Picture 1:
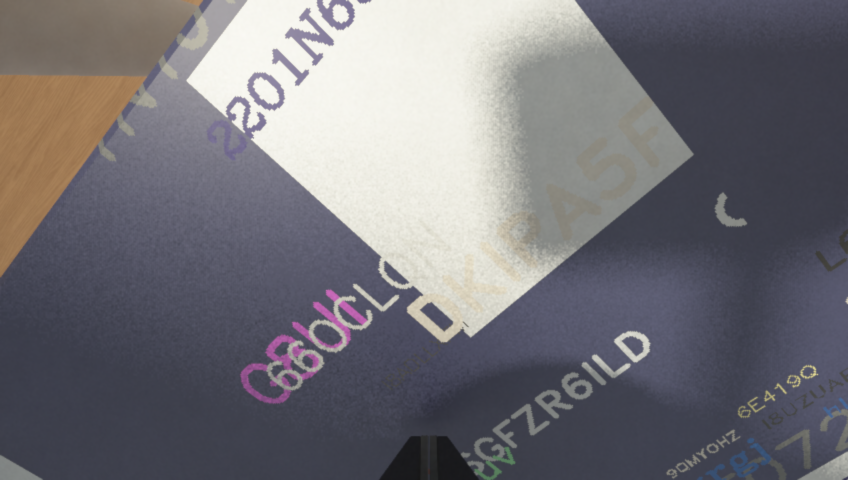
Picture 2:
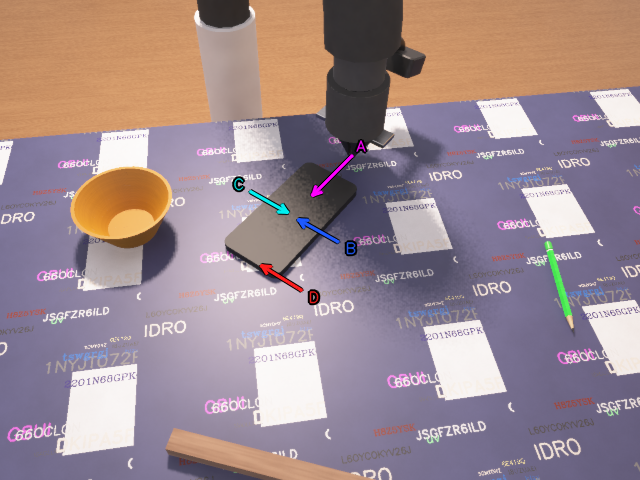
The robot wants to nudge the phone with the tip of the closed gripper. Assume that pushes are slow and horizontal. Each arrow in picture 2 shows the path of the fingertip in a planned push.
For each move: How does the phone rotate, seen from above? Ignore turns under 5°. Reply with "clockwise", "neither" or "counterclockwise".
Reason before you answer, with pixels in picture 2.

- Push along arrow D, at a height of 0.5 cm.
Center of mass: [293, 216]
Path: [301, 290] to [261, 265]
Looking along the push, its line passes 7.3 cm left of the center of mass.
Pushing on the left turns it clockwise.
Answer: clockwise
